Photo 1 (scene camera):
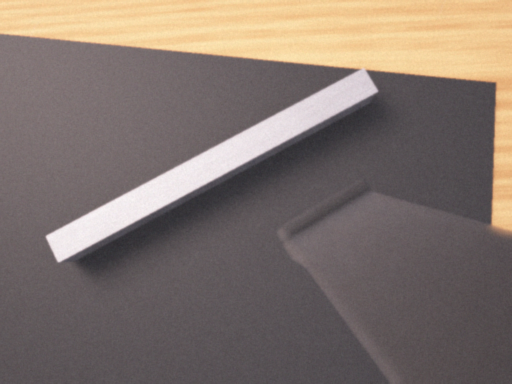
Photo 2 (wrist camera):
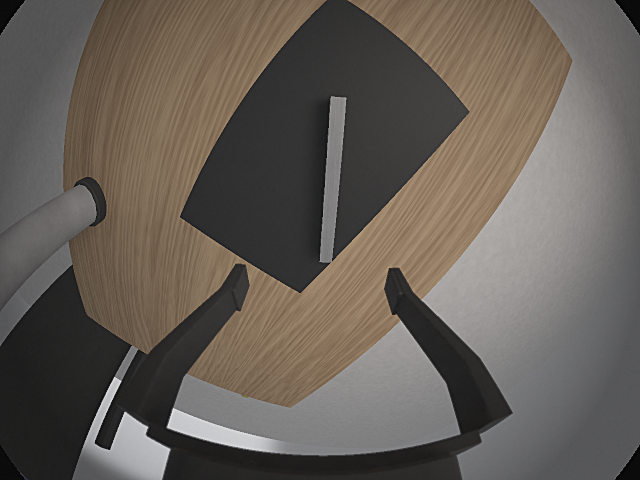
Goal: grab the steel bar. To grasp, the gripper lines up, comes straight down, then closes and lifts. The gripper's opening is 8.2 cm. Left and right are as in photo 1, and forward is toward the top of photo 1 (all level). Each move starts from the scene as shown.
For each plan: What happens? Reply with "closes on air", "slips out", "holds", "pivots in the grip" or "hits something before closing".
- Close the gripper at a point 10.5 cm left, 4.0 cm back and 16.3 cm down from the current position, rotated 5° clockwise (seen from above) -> pivots in the grip
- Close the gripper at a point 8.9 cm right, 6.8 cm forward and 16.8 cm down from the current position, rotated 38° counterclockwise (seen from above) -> closes on air
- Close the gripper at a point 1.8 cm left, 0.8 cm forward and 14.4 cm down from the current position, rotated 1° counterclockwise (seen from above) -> closes on air
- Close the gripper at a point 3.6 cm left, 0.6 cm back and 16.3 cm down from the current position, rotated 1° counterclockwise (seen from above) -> holds
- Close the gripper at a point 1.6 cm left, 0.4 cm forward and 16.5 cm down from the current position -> holds
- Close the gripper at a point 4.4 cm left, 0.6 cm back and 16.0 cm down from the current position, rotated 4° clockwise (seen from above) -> holds
